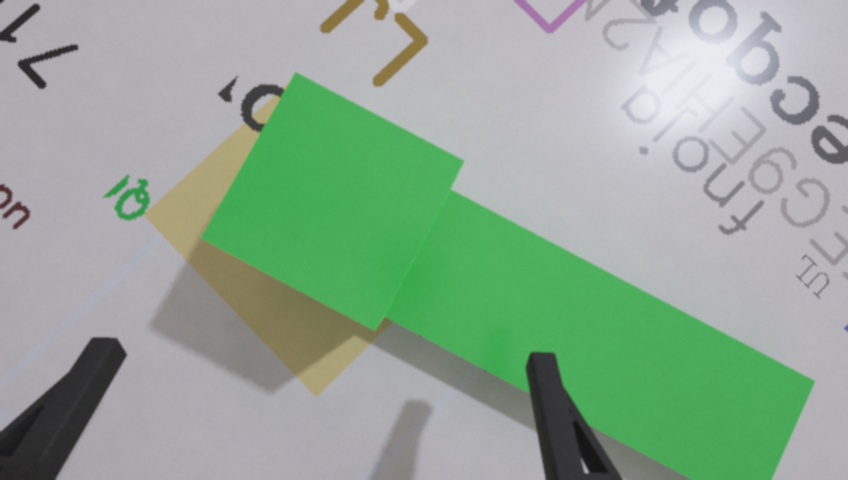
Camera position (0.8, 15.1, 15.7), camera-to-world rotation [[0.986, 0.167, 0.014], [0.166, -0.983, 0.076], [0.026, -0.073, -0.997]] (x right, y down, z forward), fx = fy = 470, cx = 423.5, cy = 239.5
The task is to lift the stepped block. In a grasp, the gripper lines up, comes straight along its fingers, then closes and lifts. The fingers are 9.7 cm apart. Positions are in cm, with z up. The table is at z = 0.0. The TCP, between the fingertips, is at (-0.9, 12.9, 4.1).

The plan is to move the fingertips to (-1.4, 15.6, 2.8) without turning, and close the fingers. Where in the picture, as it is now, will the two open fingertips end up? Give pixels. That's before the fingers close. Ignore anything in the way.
(157, 236) and (513, 250)

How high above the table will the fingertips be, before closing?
2.8 cm

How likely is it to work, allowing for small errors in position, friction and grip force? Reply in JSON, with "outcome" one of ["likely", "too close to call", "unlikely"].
{"outcome": "likely"}
